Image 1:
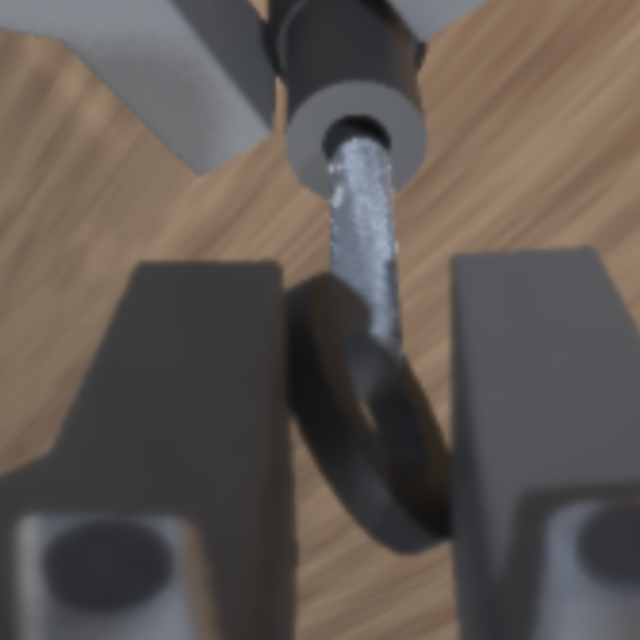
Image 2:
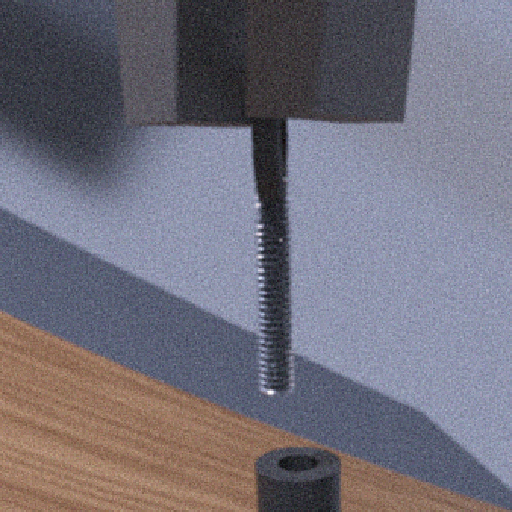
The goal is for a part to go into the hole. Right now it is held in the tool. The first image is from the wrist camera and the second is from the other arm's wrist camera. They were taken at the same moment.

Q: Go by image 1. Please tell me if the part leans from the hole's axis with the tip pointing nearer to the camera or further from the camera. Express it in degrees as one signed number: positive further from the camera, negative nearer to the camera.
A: 1
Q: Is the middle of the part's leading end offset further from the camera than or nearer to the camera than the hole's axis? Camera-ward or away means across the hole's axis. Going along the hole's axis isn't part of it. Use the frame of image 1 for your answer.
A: nearer
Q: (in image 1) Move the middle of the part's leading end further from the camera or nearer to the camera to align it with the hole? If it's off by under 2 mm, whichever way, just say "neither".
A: further
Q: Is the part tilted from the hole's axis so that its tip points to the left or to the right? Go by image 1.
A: right
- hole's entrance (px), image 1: [356, 144]
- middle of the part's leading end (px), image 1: [360, 164]
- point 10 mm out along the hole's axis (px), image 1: [362, 214]
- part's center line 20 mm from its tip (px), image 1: [365, 330]
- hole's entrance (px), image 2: [297, 463]
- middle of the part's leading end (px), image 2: [276, 389]
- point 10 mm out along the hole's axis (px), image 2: [295, 383]
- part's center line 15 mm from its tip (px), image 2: [273, 252]
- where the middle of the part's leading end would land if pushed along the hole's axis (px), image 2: [279, 475]
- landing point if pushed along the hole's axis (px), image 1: [354, 93]
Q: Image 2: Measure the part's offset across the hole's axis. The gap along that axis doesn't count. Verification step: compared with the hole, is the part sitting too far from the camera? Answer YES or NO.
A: NO
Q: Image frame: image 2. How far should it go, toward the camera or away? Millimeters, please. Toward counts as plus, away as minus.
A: -3.5 mm
